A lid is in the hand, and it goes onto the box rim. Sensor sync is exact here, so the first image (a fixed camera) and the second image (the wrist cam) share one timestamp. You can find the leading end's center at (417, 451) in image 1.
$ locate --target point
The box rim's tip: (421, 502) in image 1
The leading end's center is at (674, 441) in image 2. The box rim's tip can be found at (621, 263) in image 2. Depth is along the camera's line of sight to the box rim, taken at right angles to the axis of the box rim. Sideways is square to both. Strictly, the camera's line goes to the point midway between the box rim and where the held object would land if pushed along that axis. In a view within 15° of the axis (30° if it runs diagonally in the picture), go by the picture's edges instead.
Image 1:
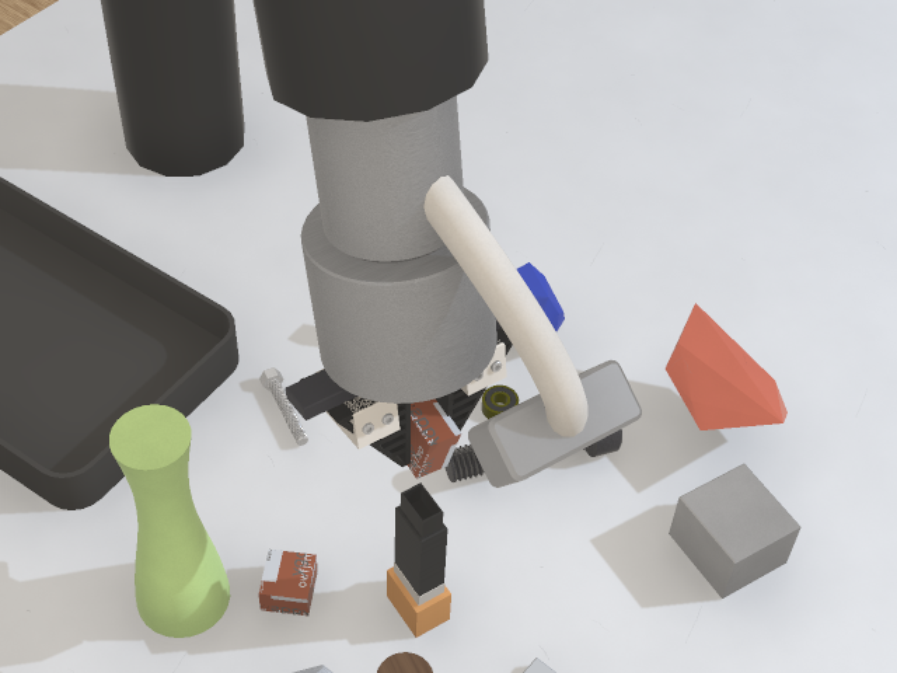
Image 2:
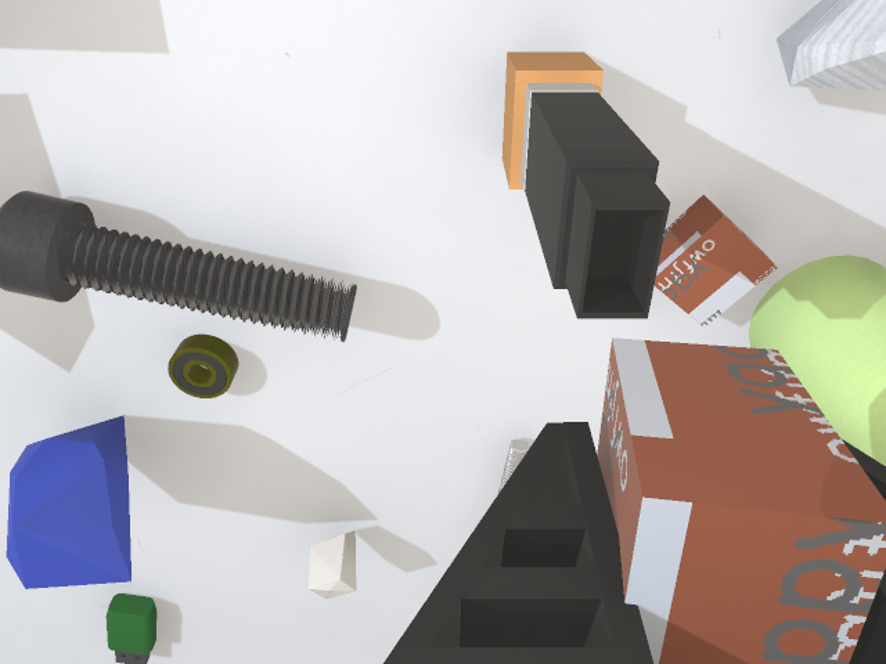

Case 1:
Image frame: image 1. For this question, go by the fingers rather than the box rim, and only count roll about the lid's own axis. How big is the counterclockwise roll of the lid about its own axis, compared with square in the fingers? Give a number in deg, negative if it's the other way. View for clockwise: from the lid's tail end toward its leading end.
-1
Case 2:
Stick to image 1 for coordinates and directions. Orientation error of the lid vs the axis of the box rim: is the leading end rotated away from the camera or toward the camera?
away
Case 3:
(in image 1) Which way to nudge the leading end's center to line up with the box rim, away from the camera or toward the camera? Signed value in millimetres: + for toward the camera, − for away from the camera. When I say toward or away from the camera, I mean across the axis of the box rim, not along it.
5
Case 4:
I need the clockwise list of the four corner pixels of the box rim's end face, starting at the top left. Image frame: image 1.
(400, 492), (420, 482), (443, 512), (423, 523)
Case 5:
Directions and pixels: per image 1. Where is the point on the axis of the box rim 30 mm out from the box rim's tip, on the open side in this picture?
(423, 457)
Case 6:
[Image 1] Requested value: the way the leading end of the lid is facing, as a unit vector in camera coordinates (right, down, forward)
[-0.24, 0.61, 0.76]
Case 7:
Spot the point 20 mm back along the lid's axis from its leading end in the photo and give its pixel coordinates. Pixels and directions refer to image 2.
(723, 608)
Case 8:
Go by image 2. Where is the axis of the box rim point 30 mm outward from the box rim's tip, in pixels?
(699, 416)
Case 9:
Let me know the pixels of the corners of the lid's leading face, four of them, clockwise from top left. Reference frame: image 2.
(611, 336), (776, 348), (730, 536), (588, 520)
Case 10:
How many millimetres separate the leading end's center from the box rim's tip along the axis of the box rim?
27 mm
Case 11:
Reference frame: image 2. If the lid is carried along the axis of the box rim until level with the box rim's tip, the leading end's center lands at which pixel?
(611, 299)
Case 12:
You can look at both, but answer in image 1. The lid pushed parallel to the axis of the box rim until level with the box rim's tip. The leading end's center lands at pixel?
(416, 492)
